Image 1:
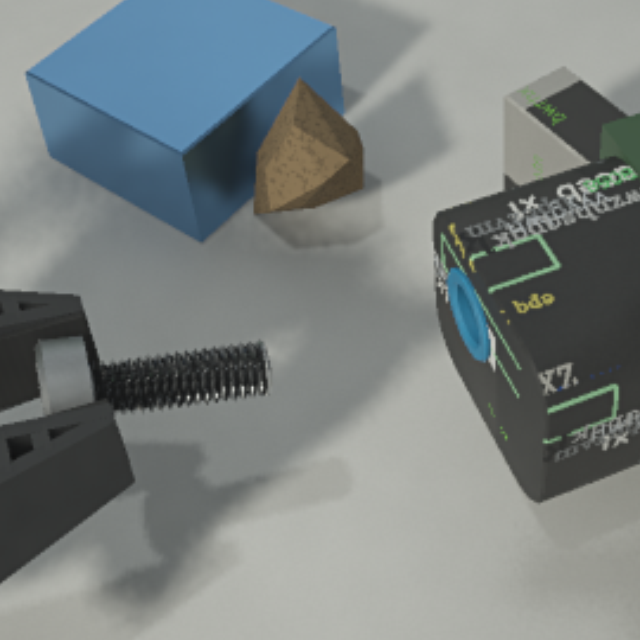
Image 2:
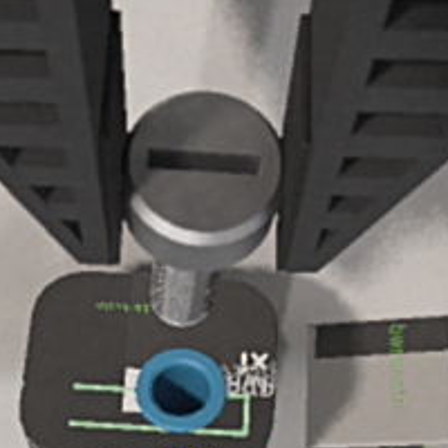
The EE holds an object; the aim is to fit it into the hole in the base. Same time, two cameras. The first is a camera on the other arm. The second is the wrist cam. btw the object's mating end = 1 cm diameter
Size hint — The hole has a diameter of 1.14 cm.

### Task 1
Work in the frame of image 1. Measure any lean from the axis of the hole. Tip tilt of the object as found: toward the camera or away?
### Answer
As found, the tip is tilted 6° away from the camera.
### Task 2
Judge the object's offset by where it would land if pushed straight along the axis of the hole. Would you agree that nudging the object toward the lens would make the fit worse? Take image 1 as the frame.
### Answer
Yes
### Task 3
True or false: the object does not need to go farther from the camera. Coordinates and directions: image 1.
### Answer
False
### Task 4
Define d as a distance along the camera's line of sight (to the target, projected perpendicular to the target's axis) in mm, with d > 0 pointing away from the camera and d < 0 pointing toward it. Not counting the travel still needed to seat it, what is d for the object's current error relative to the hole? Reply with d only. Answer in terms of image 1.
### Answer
-3
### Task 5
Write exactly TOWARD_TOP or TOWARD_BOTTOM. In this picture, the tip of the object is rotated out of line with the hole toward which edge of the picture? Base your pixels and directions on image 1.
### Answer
TOWARD_BOTTOM
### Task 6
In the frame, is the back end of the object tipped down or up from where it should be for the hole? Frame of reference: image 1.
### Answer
up
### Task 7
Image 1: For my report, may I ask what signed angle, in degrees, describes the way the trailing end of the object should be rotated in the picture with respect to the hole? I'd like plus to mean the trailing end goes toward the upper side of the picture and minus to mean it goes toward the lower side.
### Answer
-9°
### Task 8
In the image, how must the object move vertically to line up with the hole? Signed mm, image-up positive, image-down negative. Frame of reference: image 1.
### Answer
-2 mm
